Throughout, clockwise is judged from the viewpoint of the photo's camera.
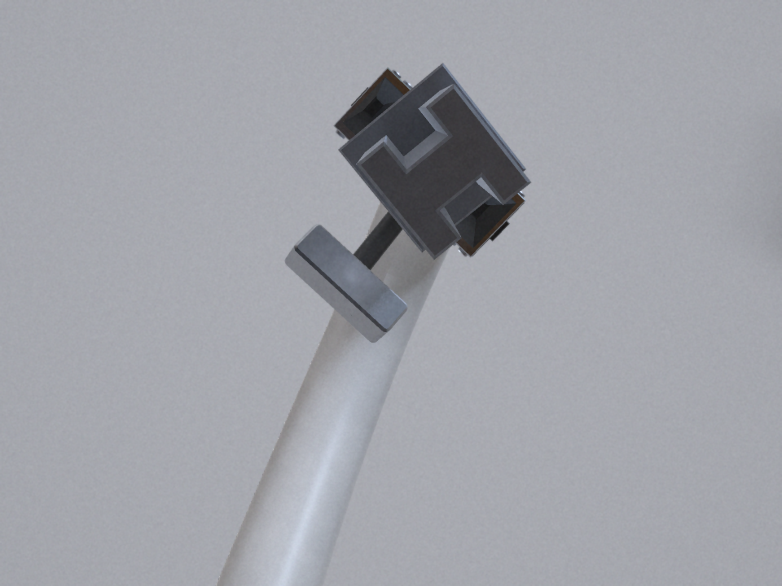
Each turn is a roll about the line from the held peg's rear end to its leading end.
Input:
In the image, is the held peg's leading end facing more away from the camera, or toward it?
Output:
Toward

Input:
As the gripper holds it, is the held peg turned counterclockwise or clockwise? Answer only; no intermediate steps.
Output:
Clockwise
